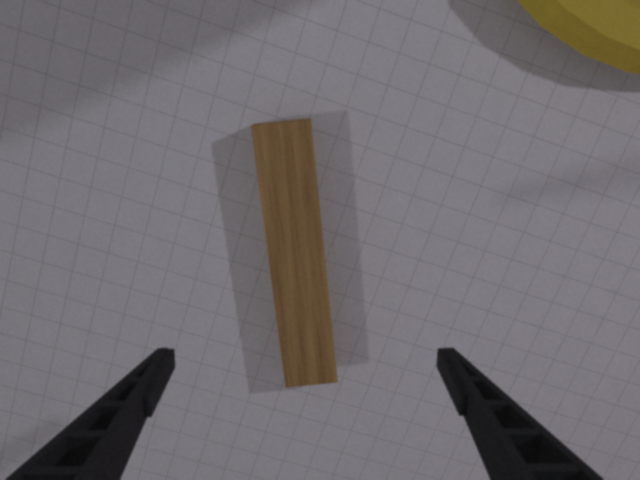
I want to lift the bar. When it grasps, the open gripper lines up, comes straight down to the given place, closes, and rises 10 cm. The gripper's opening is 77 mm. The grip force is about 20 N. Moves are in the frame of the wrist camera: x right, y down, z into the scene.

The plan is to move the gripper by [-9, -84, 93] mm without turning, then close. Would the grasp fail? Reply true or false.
false

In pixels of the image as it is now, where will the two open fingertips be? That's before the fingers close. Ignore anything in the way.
[210, 134] and [375, 136]
